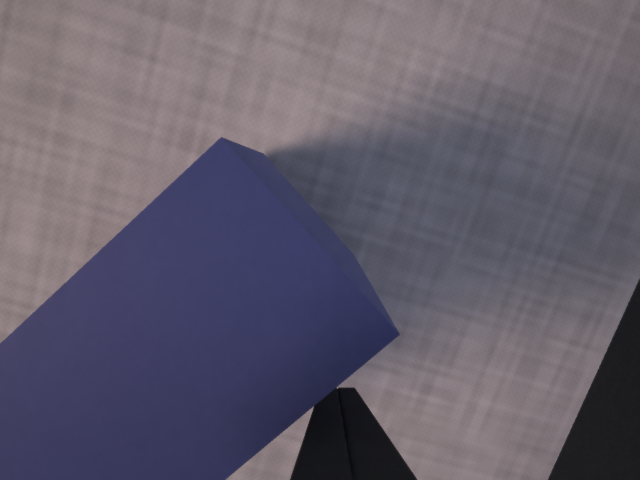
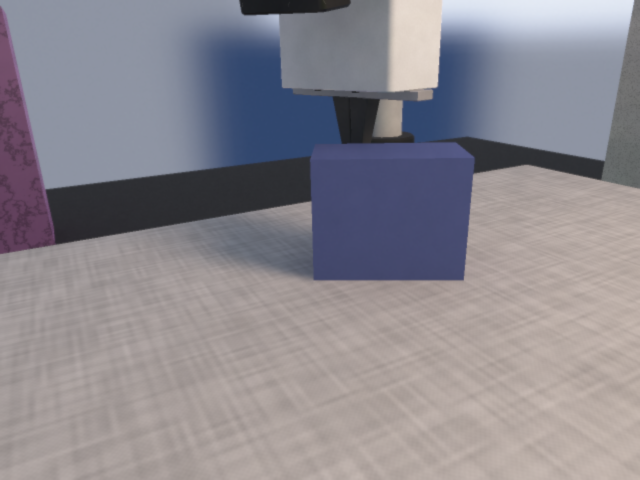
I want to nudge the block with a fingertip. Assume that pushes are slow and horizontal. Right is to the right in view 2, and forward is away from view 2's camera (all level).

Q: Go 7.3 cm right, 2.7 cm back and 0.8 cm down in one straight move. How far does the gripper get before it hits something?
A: About 1.8 cm
